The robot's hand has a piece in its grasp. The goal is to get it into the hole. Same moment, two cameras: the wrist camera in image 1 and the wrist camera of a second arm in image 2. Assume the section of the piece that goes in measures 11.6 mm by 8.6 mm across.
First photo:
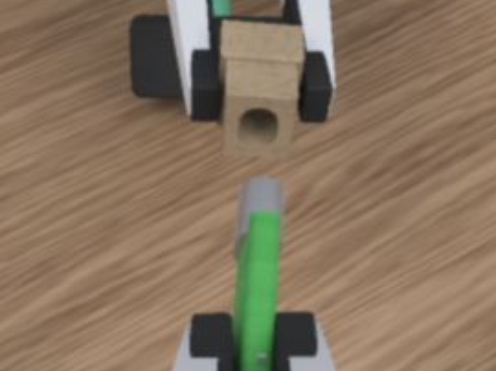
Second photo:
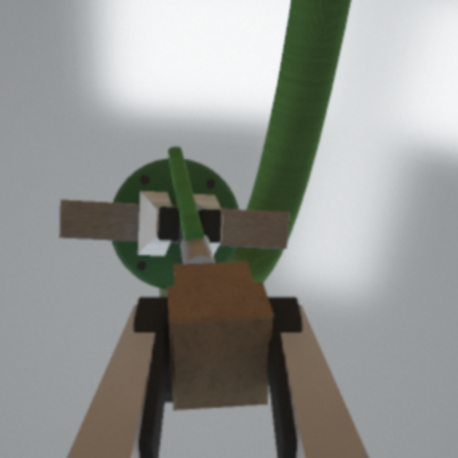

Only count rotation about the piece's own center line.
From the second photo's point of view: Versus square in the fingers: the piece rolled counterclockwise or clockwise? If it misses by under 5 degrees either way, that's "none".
counterclockwise

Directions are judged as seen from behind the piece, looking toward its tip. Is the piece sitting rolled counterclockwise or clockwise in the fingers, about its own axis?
clockwise

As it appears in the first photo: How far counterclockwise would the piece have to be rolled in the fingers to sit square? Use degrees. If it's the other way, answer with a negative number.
12
